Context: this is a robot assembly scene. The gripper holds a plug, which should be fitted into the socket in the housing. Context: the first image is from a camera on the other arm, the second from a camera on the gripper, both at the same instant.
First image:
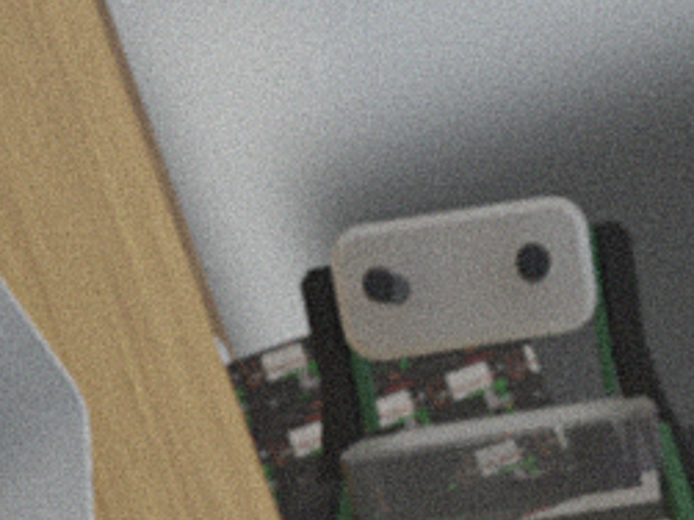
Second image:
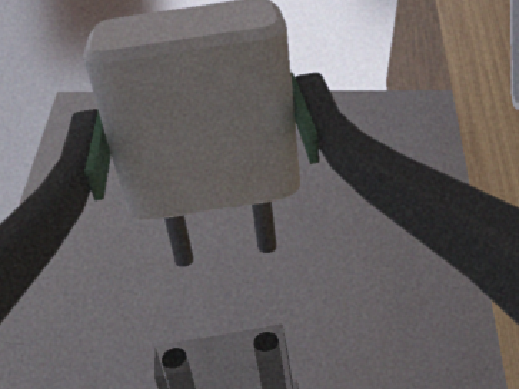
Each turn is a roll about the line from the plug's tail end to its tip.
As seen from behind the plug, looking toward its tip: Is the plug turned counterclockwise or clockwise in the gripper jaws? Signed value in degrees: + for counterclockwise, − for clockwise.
0
